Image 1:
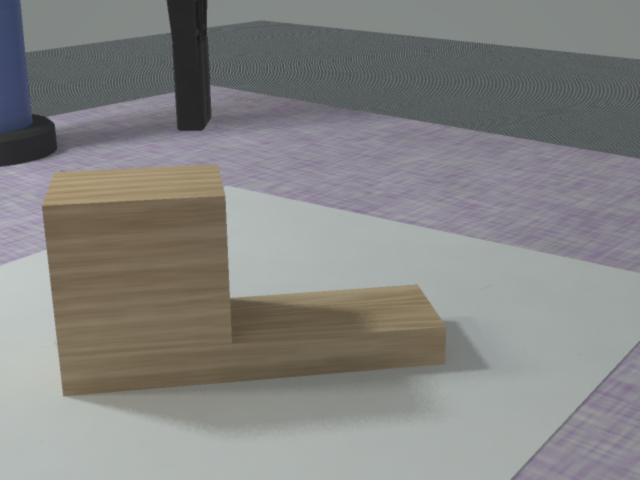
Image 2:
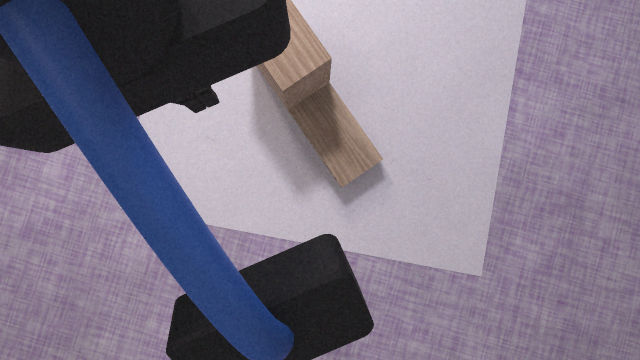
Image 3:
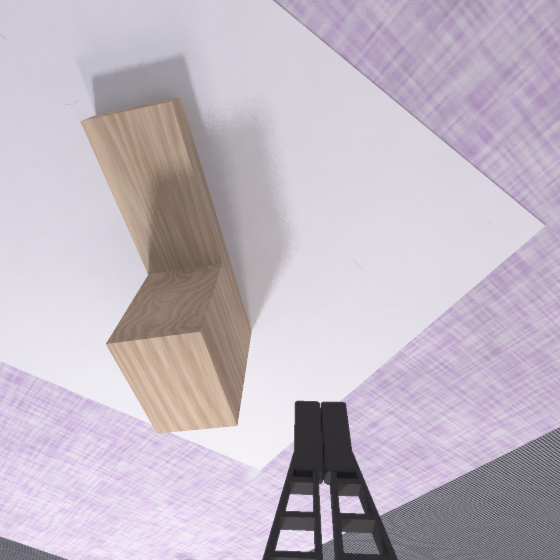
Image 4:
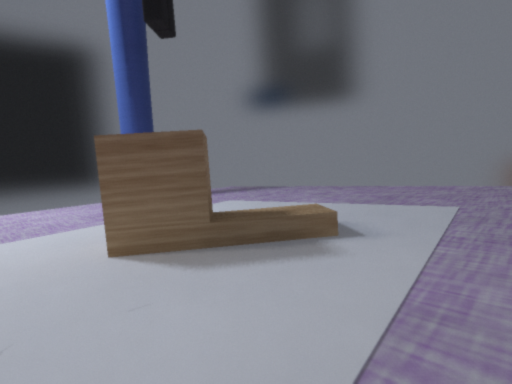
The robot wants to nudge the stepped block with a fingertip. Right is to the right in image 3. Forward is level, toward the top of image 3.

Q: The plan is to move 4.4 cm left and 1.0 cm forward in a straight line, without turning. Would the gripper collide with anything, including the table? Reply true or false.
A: false
